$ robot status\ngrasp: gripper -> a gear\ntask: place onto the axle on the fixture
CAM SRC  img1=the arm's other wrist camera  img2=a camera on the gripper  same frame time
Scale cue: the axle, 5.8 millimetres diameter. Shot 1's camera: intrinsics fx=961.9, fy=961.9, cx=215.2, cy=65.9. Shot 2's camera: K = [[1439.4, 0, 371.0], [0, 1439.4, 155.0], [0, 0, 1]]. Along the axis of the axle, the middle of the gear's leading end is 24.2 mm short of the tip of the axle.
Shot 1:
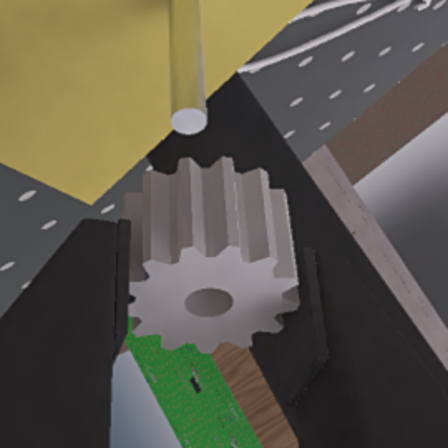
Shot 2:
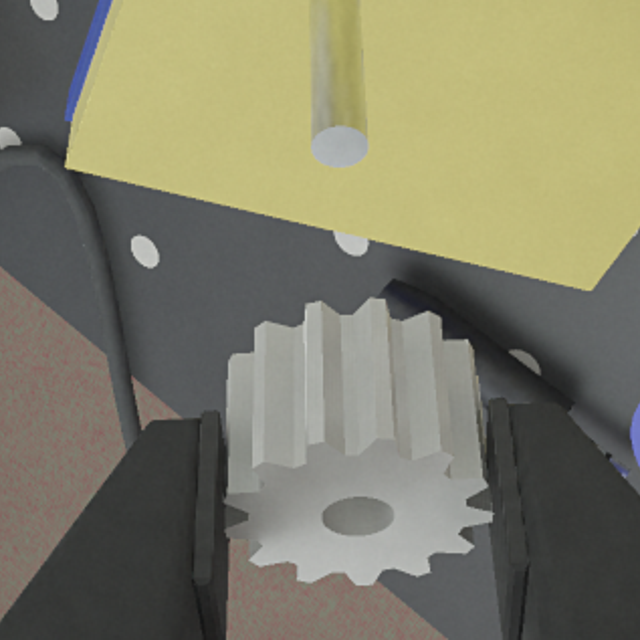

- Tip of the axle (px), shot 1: [188, 121]
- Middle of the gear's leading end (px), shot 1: [204, 214]
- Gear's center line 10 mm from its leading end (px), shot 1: [207, 273]
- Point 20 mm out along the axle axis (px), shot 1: [192, 218]
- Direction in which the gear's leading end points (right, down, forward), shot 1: [-0.05, -0.66, 0.75]
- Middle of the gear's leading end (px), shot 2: [352, 378]
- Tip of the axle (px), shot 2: [339, 147]
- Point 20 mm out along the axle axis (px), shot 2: [345, 300]
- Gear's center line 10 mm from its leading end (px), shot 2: [356, 471]
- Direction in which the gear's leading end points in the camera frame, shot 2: [-0.04, -0.70, 0.71]
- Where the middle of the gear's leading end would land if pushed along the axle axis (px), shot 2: [344, 189]
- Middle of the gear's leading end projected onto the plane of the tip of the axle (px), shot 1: [197, 93]
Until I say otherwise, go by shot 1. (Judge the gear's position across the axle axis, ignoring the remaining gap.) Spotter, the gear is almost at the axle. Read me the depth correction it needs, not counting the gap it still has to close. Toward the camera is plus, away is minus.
-6 mm
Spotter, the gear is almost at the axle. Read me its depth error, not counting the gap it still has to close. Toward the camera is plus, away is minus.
+6 mm
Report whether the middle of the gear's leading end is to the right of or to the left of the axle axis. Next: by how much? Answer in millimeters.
Right, 2 mm
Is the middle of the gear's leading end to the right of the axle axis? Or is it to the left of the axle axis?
Right
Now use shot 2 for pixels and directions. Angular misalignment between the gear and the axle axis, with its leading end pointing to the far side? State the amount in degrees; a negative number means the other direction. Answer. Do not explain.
0
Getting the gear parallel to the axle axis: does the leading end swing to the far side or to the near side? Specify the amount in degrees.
0°
